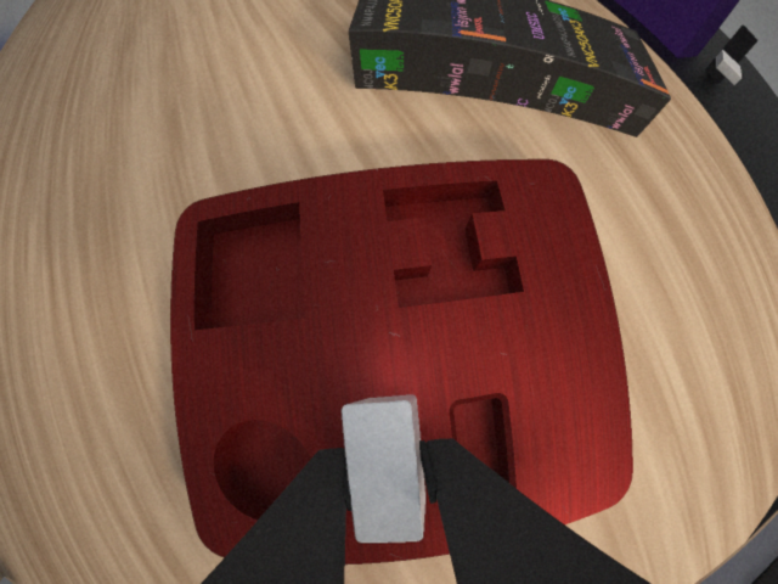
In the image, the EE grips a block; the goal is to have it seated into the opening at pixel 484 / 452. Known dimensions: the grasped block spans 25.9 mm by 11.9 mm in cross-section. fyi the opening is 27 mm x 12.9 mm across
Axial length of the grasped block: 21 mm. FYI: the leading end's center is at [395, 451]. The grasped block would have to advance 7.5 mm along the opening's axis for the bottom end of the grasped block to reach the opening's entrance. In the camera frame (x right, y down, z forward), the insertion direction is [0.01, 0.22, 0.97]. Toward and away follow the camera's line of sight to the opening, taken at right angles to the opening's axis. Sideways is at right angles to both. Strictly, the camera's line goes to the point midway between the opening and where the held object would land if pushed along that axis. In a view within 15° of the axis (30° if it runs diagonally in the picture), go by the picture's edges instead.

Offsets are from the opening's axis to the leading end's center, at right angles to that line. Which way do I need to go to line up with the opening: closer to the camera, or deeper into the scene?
Deeper into the scene.

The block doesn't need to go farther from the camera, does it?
Yes, it does.

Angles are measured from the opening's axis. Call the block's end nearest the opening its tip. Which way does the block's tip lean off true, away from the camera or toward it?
Away

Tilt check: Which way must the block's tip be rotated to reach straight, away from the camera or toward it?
The tip must be rotated 4° toward the camera.

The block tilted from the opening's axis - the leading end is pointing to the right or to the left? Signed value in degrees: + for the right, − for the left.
+5

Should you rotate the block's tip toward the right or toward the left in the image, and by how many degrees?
Toward the left, 5°

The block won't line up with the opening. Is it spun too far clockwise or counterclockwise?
It's spun 2° too far clockwise.

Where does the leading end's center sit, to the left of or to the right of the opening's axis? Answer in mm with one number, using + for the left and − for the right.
+18.2

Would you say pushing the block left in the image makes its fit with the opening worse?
Yes

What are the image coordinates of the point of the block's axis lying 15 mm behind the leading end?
[387, 467]

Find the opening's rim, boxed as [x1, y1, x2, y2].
[454, 397, 511, 503]

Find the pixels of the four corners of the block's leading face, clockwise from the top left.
[364, 398], [416, 394], [425, 501], [374, 504]

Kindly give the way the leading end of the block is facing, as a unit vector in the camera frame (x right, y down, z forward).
[0.12, 0.25, 0.96]

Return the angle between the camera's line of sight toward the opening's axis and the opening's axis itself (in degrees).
20

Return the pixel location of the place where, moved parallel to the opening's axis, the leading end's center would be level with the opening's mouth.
[395, 444]

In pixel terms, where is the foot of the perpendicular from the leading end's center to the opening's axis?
[492, 458]

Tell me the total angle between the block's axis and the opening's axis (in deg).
6
